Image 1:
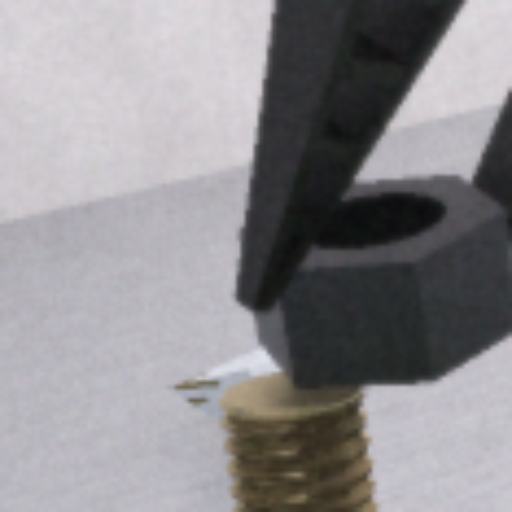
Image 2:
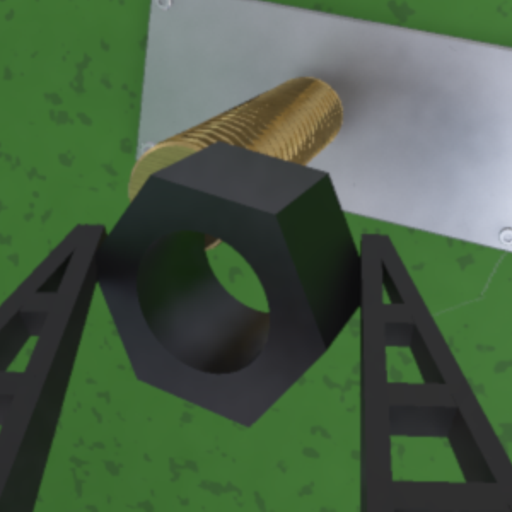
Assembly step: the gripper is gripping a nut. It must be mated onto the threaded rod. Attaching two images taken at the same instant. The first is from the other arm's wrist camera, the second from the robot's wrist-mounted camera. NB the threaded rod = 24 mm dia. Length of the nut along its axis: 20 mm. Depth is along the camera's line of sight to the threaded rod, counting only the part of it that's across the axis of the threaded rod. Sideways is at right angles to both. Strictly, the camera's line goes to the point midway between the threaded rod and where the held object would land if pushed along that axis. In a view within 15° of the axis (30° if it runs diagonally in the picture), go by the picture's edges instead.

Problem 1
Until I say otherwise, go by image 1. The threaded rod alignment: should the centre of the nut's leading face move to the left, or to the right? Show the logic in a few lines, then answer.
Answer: Leading end at [388, 336], threaded rod at [290, 388]
Gap along the axis ≈ 3.9 mm
Pushed straight on, it lands at [390, 359]
Its miss has a component of 103.6 px to the right
Scale that way ≈ 6.19 px/mm
Offset = 103.6 / 6.19 = 16.7 mm
Final answer: left
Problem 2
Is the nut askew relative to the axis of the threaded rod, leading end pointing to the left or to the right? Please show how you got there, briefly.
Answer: Leading end at [388, 336]
20 mm back along its center line: [369, 222]
If it were straight, that would be at [374, 217]
The difference has a component of 5.9 px to the left
At about 6.23 px/mm, that's 5.9 / 6.23 = 0.9 mm
Its tail end leans asin(0.9 / 20) = 3° that way, so its leading end points to the right
Final answer: right
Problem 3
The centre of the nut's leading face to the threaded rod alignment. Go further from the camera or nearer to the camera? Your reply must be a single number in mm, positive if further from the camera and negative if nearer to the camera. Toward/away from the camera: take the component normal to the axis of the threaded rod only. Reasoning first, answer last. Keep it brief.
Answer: Image 1: leading end at [388, 336], threaded rod at [290, 388]
Image 2: leading end at [261, 251], threaded rod at [179, 199]
Let g be the gap along the axis, d the offset away from image 1's camera, and s the offset to the right in image 1
s ≈ 16.7 mm
In image 1 it looks 6.5 mm out along the axis: 0.96 g + 0.28 d - 0.01 s = 6.5
In image 2 it looks -6.8 mm out along the axis: 0.54 g - 0.84 d - 0.01 s = -6.8
Solving: g = 3.9 mm, d = 10.4 mm
Final answer: -10.4
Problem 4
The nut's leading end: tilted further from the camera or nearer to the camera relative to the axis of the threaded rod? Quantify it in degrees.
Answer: further, 8 degrees
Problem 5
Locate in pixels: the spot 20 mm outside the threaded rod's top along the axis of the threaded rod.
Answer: [274, 267]
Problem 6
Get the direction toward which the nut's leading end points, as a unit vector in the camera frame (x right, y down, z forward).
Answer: [0.18, 0.93, 0.33]
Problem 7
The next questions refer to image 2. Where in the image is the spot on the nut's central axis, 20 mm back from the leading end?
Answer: [201, 302]
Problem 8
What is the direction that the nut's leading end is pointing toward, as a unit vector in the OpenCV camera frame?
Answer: [0.37, -0.22, 0.90]
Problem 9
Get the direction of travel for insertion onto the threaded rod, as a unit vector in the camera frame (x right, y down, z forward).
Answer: [0.24, -0.18, 0.95]
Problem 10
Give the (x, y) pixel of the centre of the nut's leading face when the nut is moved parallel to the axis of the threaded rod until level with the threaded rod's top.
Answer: [269, 243]
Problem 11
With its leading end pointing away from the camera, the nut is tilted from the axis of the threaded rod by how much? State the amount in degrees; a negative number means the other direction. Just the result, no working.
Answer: -8
